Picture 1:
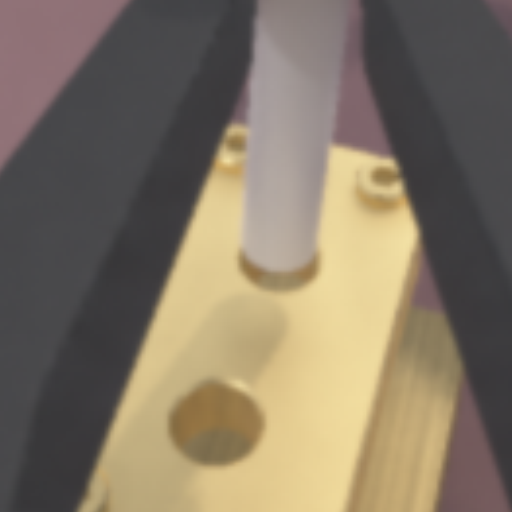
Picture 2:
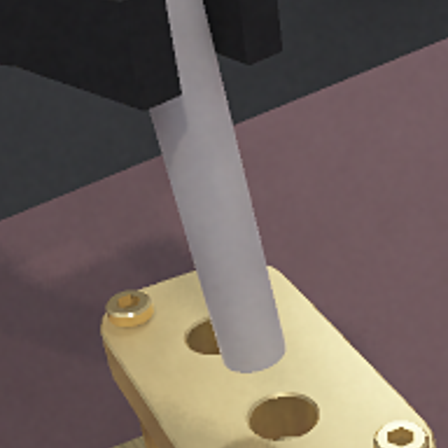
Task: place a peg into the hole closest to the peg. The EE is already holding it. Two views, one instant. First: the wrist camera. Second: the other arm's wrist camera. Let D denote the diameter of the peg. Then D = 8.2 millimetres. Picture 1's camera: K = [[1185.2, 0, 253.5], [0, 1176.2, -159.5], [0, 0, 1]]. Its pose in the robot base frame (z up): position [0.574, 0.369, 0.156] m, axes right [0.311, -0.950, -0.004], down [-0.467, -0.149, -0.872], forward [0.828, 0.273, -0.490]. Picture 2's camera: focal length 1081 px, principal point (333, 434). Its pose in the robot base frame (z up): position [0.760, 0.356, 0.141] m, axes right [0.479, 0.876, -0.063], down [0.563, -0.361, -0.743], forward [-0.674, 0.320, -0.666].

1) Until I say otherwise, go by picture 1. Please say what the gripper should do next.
Swing the peg's top 3.3° left and 4.9° away from the camera, pivoting on its leading end. Shift the peg 4 mm away from the camera. Then slide it straight in.
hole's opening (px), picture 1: (280, 257)
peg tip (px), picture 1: (279, 238)
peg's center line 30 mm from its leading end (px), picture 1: (300, 29)
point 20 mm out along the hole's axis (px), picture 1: (281, 122)
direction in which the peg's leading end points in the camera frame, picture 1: [-0.05, 0.82, 0.56]
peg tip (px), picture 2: (254, 352)
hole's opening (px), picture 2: (283, 415)
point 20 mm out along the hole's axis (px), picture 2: (266, 285)
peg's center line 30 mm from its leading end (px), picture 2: (195, 131)
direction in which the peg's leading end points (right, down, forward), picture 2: [0.16, 0.75, 0.64]
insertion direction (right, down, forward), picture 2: [0.06, 0.74, 0.67]
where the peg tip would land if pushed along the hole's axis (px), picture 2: (260, 400)
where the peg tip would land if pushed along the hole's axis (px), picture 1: (278, 290)
